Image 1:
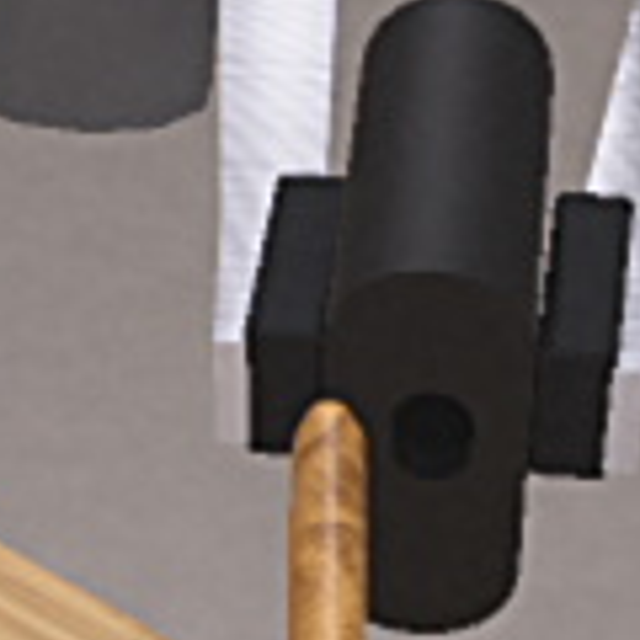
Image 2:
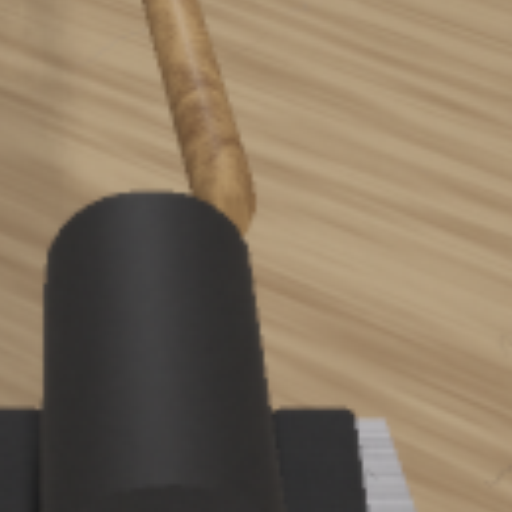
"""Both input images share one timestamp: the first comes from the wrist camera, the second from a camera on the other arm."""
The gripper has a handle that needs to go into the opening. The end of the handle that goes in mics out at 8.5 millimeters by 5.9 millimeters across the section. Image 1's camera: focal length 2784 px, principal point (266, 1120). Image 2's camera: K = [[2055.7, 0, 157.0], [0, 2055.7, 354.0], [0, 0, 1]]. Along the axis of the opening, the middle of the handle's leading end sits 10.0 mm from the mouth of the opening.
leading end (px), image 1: (326, 425)
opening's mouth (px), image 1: (431, 437)
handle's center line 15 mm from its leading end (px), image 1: (326, 539)
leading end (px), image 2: (230, 218)
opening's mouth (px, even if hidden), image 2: (142, 358)
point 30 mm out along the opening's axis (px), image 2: (134, 196)
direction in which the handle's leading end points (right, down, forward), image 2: [0.12, 0.59, -0.80]
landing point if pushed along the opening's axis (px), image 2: (237, 274)
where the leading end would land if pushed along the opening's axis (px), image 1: (336, 351)
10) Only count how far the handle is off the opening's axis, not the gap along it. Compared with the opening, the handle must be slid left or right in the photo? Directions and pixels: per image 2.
Left
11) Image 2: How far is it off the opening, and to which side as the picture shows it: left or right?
9.4 mm to the right
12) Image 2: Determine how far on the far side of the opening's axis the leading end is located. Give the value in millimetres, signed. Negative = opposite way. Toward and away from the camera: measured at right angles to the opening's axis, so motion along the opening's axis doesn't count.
-8.3
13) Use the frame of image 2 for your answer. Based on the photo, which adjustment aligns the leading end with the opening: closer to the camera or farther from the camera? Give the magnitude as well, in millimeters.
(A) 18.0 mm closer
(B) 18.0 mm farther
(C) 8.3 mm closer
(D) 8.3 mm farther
D
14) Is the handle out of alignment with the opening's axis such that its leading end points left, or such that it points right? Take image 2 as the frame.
right
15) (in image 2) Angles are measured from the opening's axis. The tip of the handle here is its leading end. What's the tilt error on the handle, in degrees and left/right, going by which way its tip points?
5° right
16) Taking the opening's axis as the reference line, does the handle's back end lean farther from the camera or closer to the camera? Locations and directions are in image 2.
closer
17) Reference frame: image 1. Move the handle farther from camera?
Yes
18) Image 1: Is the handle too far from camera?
No
